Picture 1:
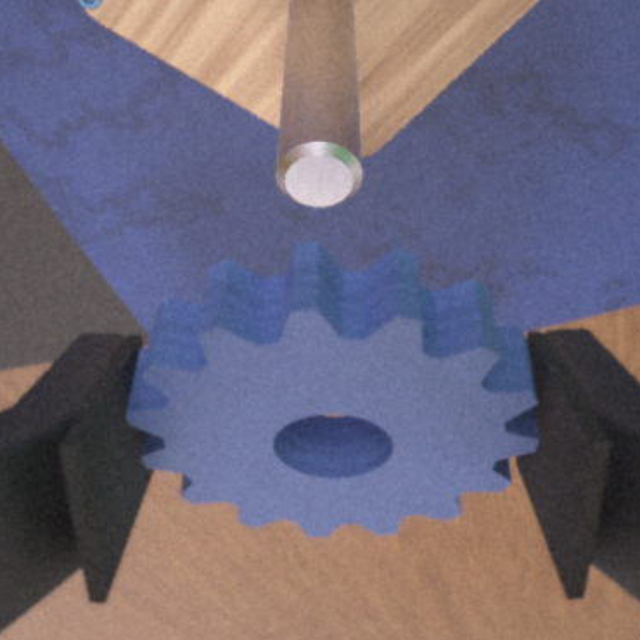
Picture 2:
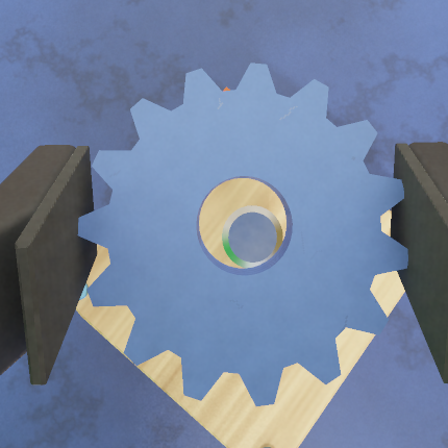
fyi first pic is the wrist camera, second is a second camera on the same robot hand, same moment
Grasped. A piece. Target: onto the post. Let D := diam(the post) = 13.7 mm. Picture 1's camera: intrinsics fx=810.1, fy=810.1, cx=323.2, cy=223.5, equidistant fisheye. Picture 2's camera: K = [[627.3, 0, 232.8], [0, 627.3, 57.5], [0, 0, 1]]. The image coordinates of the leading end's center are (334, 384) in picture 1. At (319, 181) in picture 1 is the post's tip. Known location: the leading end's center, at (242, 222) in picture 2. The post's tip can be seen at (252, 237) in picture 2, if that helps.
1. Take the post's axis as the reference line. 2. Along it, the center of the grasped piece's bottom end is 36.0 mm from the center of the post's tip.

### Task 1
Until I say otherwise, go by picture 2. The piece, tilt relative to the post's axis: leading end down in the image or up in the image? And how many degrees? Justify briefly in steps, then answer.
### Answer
Leading end at (242, 222)
10 mm back along its center line: (244, 225)
If it were straight, that would be at (242, 222)
The difference has a component of 3.0 px down in the image
At about 6.83 px/mm, that's 3.0 / 6.83 = 0.4 mm
Its back end leans asin(0.4 / 10) = 2° that way, so its leading end points up in the image
Final answer: 2° up
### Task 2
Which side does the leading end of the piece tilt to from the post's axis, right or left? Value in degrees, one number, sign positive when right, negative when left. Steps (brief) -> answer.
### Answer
Leading end at (242, 222)
10 mm back along its center line: (244, 225)
If it were straight, that would be at (242, 222)
The difference has a component of 1.5 px right
At about 6.6 px/mm, that's 1.5 / 6.6 = 0.2 mm
Its back end leans asin(0.2 / 10) = 1° that way, so its leading end points left
Final answer: -1
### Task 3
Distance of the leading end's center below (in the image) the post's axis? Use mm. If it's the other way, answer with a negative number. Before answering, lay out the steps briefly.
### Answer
Leading end at (242, 222), post at (252, 237)
Gap along the axis ≈ 36.0 mm
Pushed straight on, it lands at (242, 223)
Its miss has a component of 13.5 px up in the image
Scale that way ≈ 4.68 px/mm
Offset = 13.5 / 4.68 = 2.9 mm
Final answer: -2.9
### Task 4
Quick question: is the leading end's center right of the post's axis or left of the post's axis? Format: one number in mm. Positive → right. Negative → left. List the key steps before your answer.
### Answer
Leading end at (242, 222), post at (252, 237)
Gap along the axis ≈ 36.0 mm
Pushed straight on, it lands at (242, 223)
Its miss has a component of 10.0 px left
Scale that way ≈ 4.51 px/mm
Offset = 10.0 / 4.51 = 2.2 mm
Final answer: -2.2
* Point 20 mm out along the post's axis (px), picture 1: (318, 277)
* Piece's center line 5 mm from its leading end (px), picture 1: (333, 415)
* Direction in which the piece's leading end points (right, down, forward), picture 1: [0.03, -0.67, 0.74]
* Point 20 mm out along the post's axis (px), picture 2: (254, 238)
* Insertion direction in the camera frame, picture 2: [0.01, 0.26, 0.97]
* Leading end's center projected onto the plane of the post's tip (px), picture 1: (333, 195)
